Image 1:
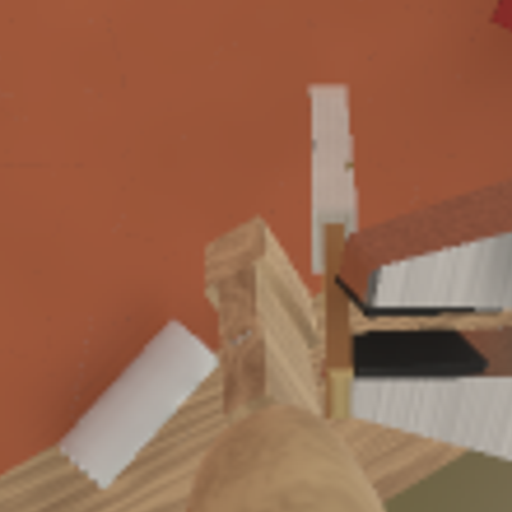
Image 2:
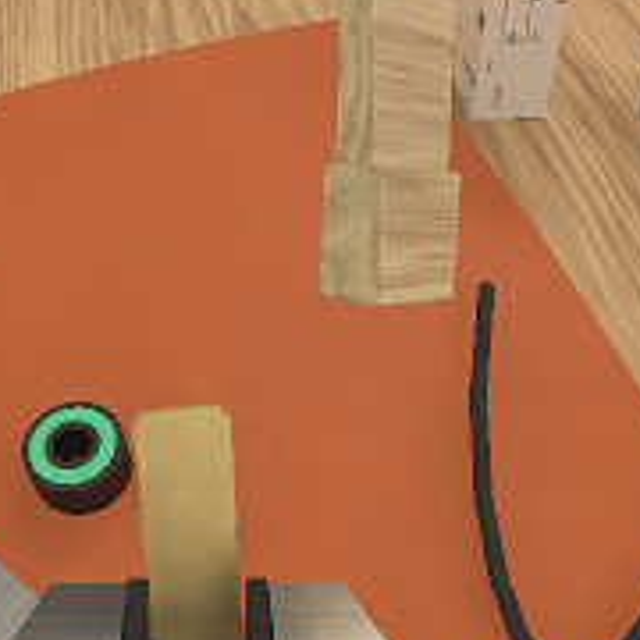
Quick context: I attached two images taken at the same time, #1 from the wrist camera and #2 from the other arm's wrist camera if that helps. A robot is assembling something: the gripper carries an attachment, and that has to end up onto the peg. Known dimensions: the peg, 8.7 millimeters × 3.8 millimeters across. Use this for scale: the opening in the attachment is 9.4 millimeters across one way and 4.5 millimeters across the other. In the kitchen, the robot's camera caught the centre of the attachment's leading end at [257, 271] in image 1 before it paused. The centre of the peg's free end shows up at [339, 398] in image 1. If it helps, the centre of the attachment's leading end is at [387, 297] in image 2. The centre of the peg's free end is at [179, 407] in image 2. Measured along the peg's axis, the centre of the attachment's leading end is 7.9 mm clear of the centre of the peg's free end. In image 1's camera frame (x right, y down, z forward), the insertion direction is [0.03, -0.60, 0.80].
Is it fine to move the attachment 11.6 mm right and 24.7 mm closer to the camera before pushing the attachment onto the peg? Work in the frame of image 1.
Not yet. That move goes the wrong way. Tilt the attachment's rear end 5° left and 4° farther from the camera, pivoting on its leading end. Turn it 29° clockwise, as seen from its rear end. Shift the attachment 11.6 mm right and 24.7 mm farther from the camera. Then push it straight on.
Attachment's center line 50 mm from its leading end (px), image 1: [285, 483]
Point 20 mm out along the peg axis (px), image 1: [342, 481]
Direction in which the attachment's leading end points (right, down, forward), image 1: [-0.07, -0.53, 0.84]
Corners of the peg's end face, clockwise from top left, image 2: [141, 409], [213, 402], [217, 405], [143, 412]
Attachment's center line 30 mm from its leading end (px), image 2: [398, 23]
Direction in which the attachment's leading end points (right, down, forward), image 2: [-0.01, 0.95, 0.32]
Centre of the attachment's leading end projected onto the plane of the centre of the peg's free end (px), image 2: [390, 369]
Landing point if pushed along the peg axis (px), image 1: [259, 244]
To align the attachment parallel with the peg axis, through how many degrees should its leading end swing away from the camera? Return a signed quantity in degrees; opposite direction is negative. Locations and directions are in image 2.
-4
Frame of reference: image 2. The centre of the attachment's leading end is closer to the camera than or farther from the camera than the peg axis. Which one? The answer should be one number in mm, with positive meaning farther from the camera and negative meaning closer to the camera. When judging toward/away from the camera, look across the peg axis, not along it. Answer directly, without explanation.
17.0
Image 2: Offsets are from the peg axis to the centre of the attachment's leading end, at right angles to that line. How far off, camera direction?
17.0 mm too far from the camera.
